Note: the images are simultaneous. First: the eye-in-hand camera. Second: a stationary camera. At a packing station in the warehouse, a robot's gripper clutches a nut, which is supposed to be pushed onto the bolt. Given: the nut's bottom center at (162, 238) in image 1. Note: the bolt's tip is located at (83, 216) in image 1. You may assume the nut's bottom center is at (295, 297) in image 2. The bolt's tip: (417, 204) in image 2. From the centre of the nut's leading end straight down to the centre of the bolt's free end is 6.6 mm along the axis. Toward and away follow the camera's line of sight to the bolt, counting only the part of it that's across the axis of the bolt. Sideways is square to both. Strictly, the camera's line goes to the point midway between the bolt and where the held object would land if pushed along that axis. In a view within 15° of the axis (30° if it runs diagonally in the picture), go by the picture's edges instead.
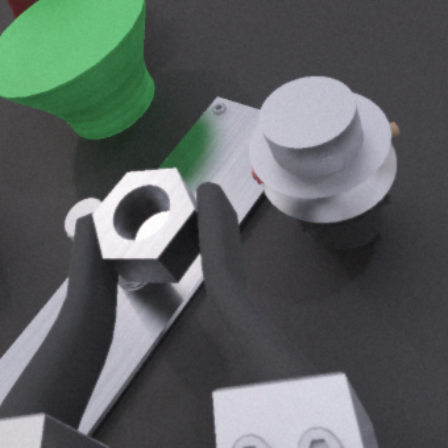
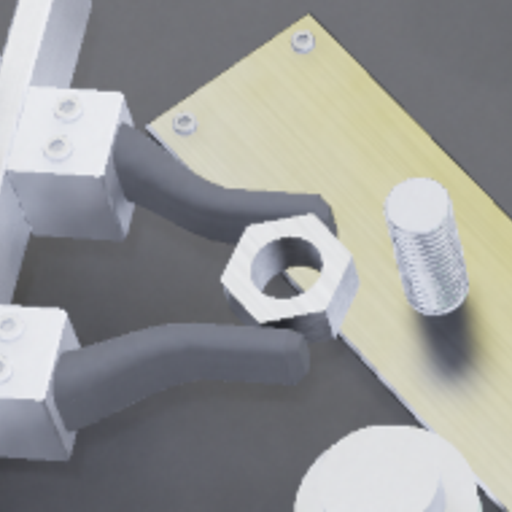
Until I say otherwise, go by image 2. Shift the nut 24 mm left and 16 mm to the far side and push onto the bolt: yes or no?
No. That move goes the wrong way. Shift the nut 24 mm right and 16 mm to the far side. Then guide it straight on.
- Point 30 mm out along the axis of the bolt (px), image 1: (13, 142)
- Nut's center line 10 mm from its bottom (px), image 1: (141, 212)
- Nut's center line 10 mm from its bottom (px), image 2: (286, 268)
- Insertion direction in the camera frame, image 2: [-0.01, 0.59, 0.81]
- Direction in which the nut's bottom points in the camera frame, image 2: [0.00, 0.59, 0.81]
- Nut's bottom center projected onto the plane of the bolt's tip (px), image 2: (301, 317)
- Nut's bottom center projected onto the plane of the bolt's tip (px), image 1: (175, 253)
